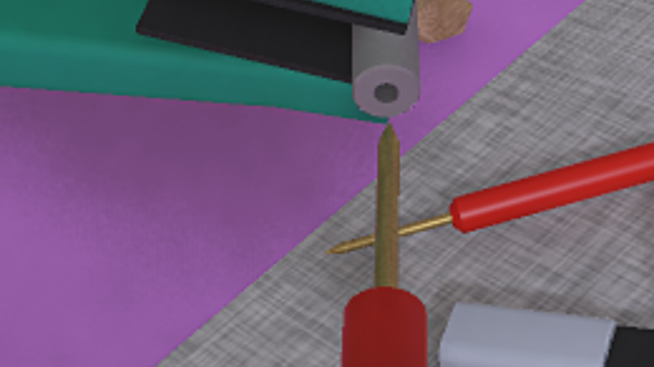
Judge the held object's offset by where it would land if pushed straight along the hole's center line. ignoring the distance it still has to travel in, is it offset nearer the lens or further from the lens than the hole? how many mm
nearer the lens, 2.8 mm

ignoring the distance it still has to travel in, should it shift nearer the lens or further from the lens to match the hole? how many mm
further from the lens, 2.8 mm

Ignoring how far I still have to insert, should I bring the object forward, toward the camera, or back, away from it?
I should bring it back.

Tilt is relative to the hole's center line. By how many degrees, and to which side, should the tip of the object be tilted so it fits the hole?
2° to the left

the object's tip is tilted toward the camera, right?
no

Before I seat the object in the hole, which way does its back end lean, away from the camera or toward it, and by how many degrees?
Toward the camera, by 5 degrees.

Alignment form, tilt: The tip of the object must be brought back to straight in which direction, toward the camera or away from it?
The tip must be brought back 5° toward the camera.
